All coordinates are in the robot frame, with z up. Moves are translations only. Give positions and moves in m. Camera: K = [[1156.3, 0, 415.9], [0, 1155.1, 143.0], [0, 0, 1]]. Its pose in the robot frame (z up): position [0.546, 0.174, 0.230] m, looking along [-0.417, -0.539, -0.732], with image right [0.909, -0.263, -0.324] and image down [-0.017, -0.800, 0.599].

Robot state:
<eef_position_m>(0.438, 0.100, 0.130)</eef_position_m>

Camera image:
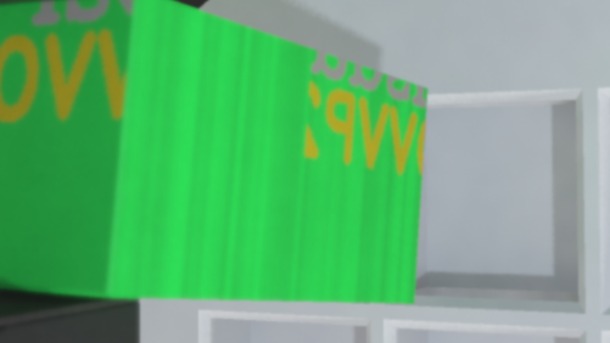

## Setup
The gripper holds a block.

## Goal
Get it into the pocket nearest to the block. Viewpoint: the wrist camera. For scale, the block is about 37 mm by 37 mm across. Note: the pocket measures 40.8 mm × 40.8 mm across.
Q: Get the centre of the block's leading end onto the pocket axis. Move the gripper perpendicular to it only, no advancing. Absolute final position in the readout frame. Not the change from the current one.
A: (0.450, 0.098, 0.132)
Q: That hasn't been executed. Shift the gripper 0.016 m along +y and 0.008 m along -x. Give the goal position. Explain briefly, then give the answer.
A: Now at (0.438, 0.100, 0.130)
Move by (-0.008, 0.016, 0.000)
x: 0.438 - 0.008 = 0.430
y: 0.100 + 0.016 = 0.116
z: 0.130 + 0.000 = 0.130
So: (0.430, 0.116, 0.130)
